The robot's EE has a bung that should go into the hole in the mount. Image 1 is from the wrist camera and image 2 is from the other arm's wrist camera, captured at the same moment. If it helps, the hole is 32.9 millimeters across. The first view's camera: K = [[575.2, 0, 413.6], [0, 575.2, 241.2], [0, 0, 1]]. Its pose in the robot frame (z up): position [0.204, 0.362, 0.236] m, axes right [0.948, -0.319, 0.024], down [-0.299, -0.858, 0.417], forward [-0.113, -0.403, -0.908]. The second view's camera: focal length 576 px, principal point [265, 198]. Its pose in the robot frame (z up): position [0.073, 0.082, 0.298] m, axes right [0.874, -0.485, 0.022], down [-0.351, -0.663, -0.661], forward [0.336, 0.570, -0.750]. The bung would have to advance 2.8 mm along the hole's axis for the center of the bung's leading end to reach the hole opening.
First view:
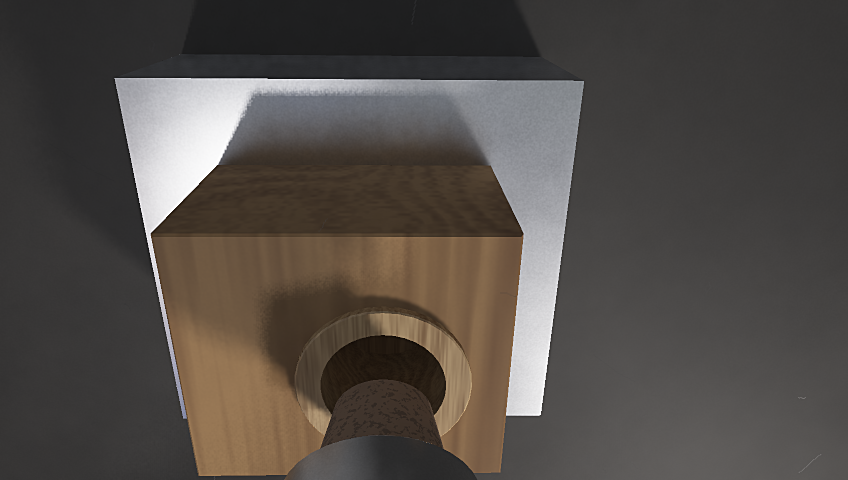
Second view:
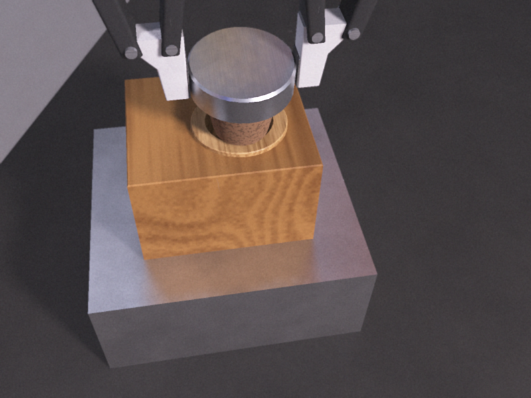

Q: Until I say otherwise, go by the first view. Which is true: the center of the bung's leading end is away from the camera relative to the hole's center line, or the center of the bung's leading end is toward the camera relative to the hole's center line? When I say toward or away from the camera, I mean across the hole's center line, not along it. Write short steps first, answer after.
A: The first view: leading end at [383, 415], hole at [383, 387]
The second view: leading end at [240, 124], hole at [239, 119]
Let g be the gap along the axis, d the offset away from the first view's camera, and s the offset to the right in the first view
s ≈ 0.2 mm
In the first view it looks 7.0 mm out along the axis: 0.63 g + 0.78 d = 7.0
In the second view it looks -2.3 mm out along the axis: 0.76 g - 0.65 d + 0.06 s = -2.3
Solving: g = 2.7 mm, d = 6.8 mm
Answer: away
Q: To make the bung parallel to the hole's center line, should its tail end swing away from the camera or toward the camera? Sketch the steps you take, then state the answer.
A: If it were straight, the bung would be seen about 41° from end-on
It's seen about 48° from end-on
Its tail end leans 48 - 41 = 7° away from the camera, so its leading end points toward the camera
Answer: toward
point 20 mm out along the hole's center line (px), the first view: [381, 444]
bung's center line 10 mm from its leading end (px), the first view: [382, 446]
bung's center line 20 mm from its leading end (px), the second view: [241, 93]
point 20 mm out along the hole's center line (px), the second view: [238, 86]
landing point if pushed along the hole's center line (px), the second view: [240, 129]
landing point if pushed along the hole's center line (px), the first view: [383, 408]
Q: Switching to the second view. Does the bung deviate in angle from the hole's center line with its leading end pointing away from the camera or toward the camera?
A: away
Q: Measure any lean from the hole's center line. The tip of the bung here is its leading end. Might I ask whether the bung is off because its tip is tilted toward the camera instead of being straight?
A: No
